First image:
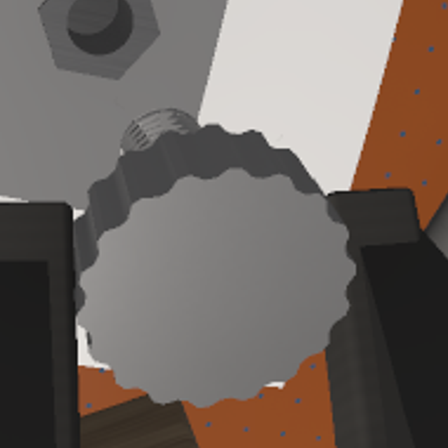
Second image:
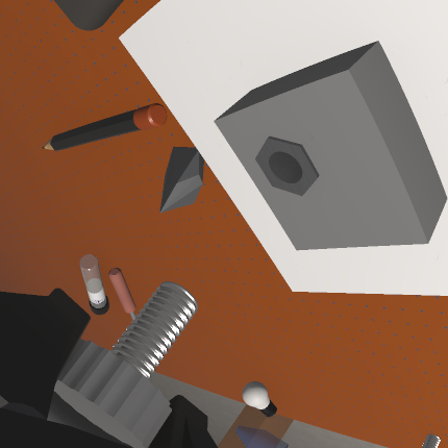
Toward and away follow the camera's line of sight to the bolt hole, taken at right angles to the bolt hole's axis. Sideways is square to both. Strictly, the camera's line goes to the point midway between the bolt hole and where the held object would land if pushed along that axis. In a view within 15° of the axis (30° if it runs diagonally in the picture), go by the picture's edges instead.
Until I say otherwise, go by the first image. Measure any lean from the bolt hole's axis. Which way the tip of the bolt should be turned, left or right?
It should be turned to the left.
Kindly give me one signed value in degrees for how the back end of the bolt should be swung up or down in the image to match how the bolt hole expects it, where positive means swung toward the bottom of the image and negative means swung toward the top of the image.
-5°
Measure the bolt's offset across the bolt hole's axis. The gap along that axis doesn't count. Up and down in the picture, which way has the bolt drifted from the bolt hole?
Down
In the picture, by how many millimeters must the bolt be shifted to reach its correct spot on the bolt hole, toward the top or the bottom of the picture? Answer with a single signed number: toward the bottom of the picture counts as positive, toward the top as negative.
-3 mm
